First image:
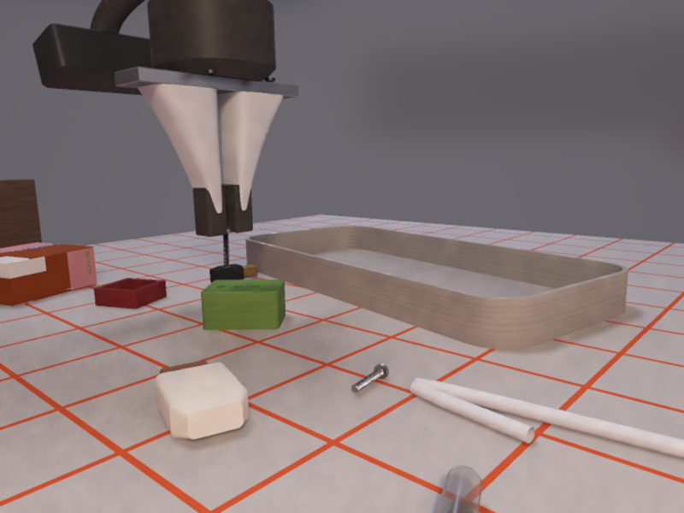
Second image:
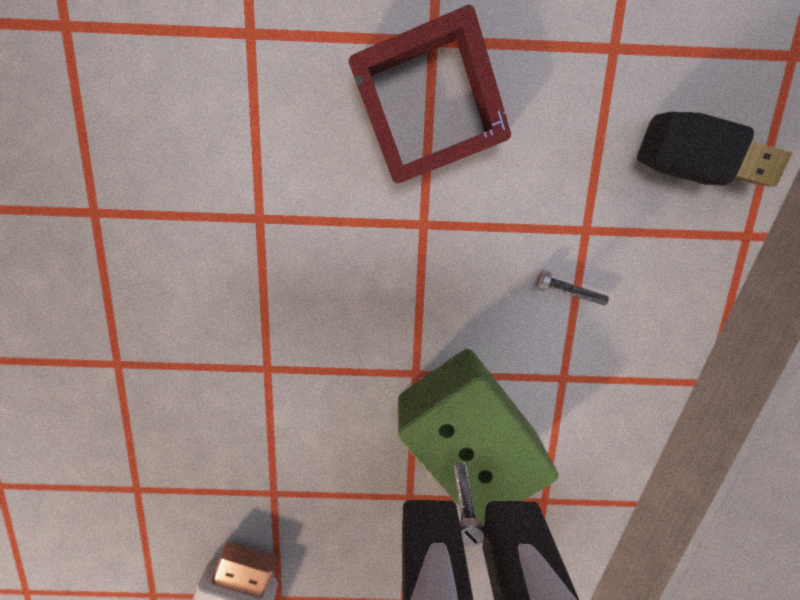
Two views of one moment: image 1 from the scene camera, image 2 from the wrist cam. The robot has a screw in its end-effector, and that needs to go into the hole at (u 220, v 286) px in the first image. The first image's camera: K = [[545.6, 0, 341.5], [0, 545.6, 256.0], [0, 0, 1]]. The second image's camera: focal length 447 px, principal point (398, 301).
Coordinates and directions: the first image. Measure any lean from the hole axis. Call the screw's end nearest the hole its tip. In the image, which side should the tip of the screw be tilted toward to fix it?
Right
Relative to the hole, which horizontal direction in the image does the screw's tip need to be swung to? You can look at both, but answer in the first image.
Right
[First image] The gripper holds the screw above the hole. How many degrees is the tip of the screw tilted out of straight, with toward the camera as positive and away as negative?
-4°
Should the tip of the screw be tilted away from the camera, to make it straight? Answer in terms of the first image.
No
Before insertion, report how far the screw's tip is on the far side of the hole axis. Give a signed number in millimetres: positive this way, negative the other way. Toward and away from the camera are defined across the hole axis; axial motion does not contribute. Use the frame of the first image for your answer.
-1
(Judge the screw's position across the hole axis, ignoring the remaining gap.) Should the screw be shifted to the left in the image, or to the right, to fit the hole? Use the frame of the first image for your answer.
It should be shifted to the left.
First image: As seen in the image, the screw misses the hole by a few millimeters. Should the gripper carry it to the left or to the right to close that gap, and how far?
To the left, 3 mm
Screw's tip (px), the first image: (226, 266)
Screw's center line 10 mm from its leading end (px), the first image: (226, 247)
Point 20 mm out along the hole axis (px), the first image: (218, 247)
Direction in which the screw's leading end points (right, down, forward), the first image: [-0.03, 0.97, 0.24]
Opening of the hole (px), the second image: (446, 431)
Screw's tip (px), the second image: (459, 466)
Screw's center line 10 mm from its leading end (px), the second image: (464, 498)
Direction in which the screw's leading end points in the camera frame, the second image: [0.02, -0.35, 0.94]
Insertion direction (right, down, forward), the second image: [0.00, -0.28, 0.96]
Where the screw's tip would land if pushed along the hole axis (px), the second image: (454, 441)
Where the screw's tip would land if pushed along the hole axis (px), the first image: (227, 286)
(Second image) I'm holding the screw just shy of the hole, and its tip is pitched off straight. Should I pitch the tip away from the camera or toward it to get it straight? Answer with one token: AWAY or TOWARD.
AWAY
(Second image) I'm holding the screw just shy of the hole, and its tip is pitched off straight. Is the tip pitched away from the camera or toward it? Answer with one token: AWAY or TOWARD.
TOWARD
